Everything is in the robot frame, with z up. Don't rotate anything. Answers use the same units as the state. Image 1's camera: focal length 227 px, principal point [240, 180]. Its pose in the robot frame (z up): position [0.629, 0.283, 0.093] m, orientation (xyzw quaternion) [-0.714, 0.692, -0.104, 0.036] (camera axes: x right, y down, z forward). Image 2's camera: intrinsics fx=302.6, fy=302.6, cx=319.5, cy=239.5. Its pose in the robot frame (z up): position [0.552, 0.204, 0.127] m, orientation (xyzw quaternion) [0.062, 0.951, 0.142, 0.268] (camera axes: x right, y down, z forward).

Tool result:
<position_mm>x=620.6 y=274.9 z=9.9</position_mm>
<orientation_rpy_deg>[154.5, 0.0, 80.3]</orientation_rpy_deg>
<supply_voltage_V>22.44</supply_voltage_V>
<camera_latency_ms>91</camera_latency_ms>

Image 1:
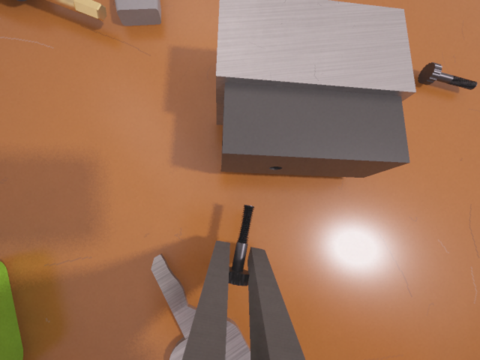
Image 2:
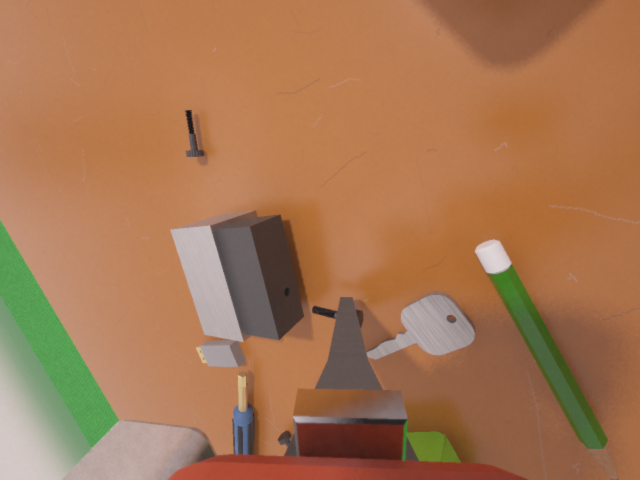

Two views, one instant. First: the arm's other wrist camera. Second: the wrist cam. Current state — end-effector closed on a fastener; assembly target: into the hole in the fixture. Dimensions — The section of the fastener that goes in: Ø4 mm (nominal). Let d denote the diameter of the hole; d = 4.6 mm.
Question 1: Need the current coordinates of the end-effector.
x=620.6 y=274.9 z=9.9
